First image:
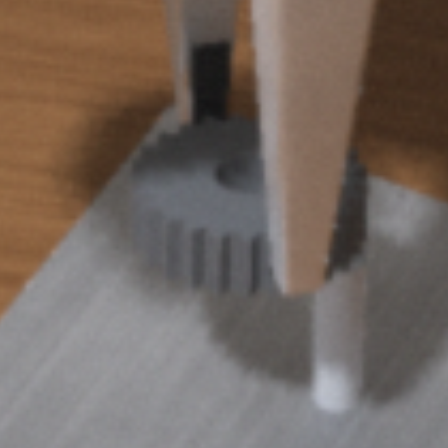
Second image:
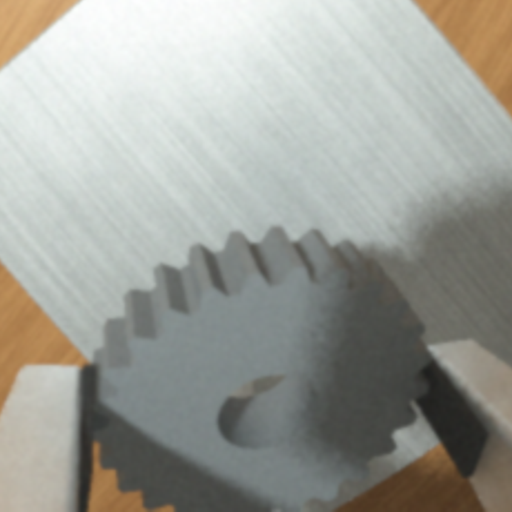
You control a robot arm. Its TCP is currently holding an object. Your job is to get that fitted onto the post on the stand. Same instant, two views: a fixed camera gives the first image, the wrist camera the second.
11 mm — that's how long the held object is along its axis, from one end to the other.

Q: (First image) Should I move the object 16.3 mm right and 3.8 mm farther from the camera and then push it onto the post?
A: No. Tilt the object's tail end 12° closer to the camera, pivoting on its leading end. Then make that move, and slide it straight on.
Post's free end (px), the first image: [341, 255]
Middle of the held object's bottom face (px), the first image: [247, 231]
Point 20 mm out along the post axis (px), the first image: [344, 171]
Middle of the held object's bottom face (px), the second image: [250, 362]
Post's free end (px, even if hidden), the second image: [221, 424]
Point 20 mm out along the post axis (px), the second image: [211, 506]
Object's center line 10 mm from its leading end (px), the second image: [265, 406]
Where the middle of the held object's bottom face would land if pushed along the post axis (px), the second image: [251, 332]
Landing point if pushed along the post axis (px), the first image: [247, 268]
